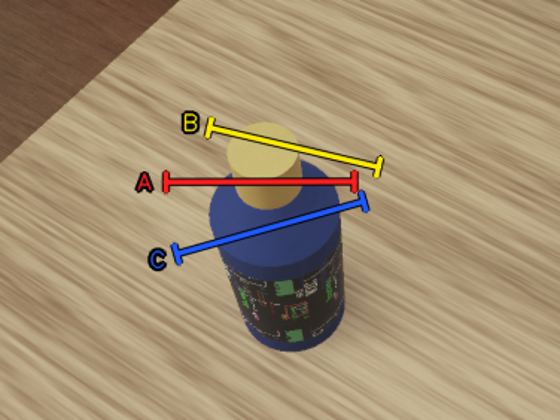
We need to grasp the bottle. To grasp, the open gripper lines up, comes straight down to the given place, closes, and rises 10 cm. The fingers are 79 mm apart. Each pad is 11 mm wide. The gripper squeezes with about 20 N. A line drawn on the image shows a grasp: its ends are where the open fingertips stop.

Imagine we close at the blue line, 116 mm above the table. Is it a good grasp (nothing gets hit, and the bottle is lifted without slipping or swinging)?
No
